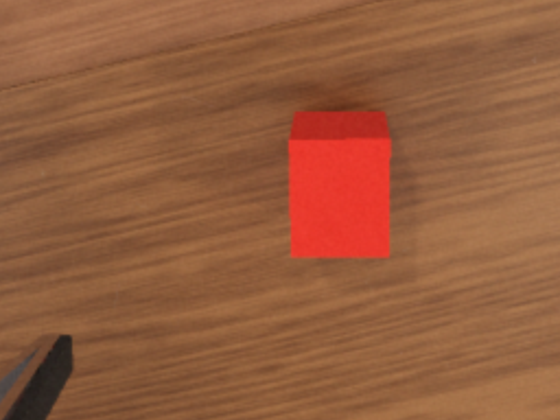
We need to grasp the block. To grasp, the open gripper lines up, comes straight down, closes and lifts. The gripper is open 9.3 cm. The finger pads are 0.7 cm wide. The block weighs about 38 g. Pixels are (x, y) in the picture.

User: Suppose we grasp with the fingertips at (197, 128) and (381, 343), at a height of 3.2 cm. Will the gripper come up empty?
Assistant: Yes.
